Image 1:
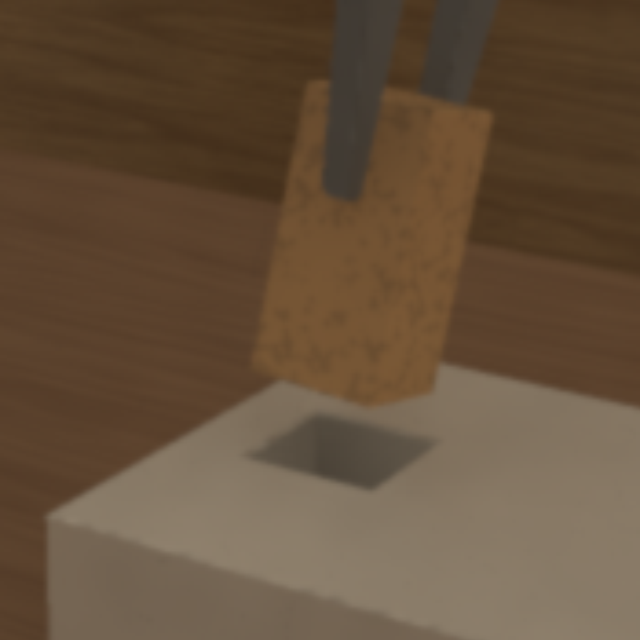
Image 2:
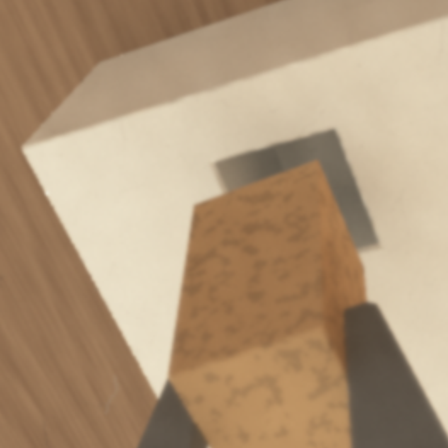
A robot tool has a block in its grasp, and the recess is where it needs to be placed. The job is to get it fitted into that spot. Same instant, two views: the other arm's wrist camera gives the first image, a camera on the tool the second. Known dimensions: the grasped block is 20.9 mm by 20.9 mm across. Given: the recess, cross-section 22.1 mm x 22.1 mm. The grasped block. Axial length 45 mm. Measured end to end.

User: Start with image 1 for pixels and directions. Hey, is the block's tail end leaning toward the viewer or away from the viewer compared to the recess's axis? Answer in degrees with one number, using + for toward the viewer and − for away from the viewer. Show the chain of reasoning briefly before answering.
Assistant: If it were straight, the block would be seen about 69° from end-on
It's seen about 78° from end-on
Its tail end leans 78 - 69 = 9° away from the viewer, so its tip points toward the viewer
=> -9
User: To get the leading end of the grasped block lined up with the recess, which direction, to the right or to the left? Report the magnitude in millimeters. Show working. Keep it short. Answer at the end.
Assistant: Tip at [342, 382], recess at [342, 447]
Gap along the axis ≈ 10.8 mm
Pushed straight in, it lands at [340, 447]
Its miss has a component of 2.3 px to the left
Scale that way ≈ 6.45 px/mm
Offset = 2.3 / 6.45 = 0.4 mm
=> 0.4 mm right
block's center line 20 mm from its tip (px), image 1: [368, 256]
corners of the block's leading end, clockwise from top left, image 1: [250, 370], [317, 358], [432, 394], [370, 409]
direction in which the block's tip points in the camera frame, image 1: [-0.20, 0.96, 0.20]
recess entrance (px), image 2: [296, 204]
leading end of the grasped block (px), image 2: [280, 235]
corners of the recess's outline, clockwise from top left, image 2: [213, 163], [334, 130], [379, 245], [262, 271]
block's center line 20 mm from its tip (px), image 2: [278, 305]
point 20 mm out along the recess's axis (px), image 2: [267, 268]
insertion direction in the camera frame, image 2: [0.27, -0.58, 0.77]
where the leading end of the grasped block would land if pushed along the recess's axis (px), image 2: [295, 202]
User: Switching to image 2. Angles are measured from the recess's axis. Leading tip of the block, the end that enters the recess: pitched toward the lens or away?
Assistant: Away
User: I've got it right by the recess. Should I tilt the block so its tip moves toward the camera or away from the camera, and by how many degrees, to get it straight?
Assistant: Tip toward the camera, 5°
